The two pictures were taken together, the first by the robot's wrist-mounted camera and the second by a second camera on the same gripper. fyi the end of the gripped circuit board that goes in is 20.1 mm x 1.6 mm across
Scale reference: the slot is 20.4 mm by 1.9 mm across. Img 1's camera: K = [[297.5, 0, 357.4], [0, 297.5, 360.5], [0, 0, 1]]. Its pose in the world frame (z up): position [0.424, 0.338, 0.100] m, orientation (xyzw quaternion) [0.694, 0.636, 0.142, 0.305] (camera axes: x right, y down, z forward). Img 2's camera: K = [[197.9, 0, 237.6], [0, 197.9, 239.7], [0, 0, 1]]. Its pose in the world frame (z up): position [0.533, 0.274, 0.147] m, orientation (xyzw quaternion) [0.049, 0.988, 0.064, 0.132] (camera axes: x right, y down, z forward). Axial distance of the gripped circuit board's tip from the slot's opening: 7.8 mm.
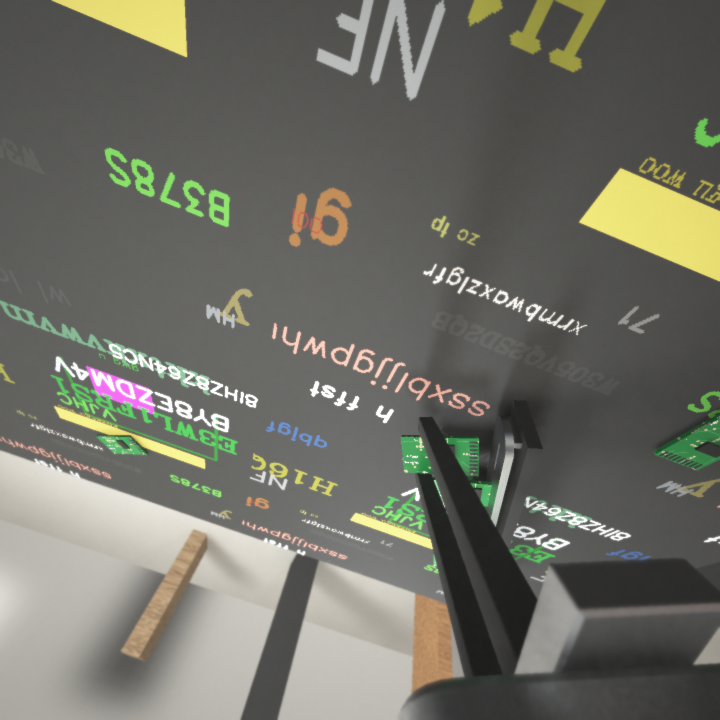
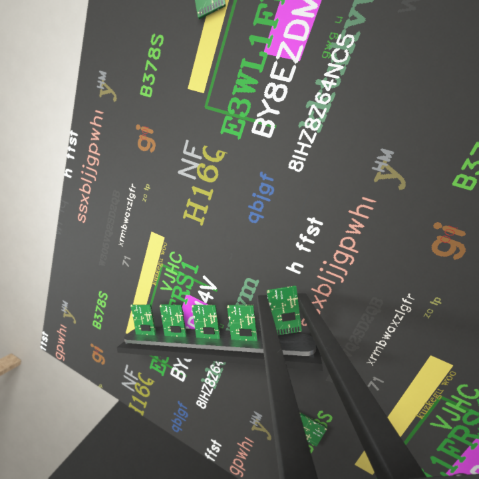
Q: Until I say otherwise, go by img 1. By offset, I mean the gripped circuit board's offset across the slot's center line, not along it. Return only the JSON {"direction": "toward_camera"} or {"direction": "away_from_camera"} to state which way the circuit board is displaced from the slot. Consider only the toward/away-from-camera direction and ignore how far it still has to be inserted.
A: {"direction": "toward_camera"}

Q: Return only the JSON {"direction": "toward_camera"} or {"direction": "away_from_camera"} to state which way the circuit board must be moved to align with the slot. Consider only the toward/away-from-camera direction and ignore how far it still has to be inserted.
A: {"direction": "away_from_camera"}

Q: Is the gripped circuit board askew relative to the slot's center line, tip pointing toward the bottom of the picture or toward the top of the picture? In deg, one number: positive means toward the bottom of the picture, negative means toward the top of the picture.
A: -1.9

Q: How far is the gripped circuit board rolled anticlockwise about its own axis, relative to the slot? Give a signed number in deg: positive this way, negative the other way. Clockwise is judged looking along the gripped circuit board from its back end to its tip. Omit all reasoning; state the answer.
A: +15.6

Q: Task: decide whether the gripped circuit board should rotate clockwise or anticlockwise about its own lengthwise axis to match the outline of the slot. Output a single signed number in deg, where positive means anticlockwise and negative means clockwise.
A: -15.6
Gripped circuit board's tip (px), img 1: [478, 456]
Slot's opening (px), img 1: [496, 458]
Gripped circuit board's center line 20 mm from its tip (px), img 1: [431, 455]
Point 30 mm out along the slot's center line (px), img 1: [426, 454]
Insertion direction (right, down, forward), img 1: [0.97, 0.00, -0.24]
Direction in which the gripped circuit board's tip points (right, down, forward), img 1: [0.97, -0.04, -0.25]
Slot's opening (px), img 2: [284, 341]
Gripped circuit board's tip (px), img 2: [287, 333]
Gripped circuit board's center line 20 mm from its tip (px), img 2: [283, 306]
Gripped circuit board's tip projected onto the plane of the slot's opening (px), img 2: [288, 343]
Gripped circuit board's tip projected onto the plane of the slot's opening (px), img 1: [497, 458]

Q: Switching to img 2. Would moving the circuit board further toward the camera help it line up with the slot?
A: No

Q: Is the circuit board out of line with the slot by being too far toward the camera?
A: Yes
